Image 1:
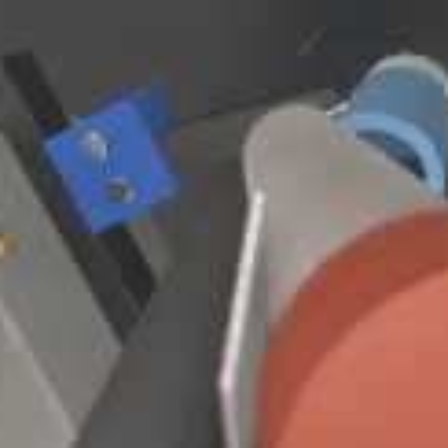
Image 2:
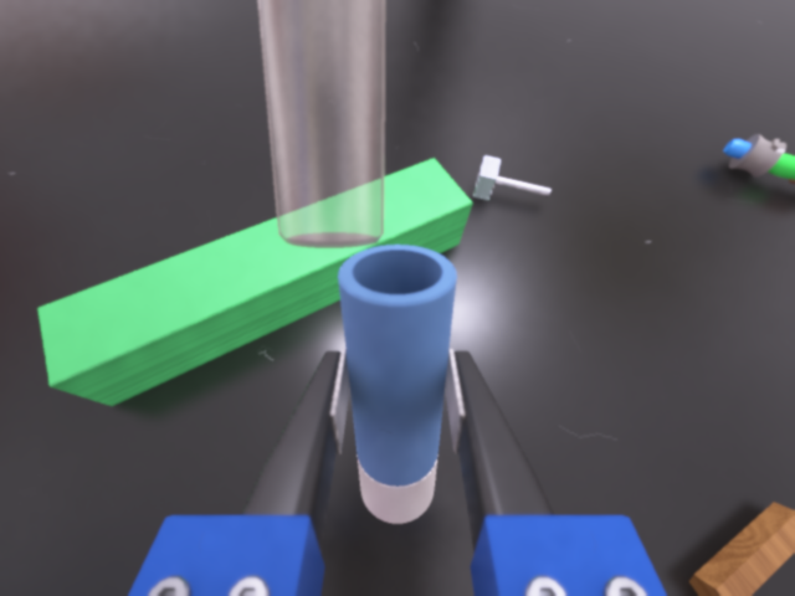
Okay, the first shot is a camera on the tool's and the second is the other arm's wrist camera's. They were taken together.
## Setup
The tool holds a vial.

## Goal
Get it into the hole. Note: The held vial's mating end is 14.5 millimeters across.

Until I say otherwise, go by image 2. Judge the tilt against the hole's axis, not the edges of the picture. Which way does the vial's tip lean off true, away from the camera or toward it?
Toward
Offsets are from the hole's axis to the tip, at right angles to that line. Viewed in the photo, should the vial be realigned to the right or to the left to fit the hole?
Right
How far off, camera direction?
5.2 mm too close to the camera.
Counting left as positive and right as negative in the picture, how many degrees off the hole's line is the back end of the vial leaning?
-2°
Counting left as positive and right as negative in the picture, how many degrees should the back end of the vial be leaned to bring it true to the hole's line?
2°
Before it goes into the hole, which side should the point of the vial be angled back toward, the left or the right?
It should be angled back toward the right.
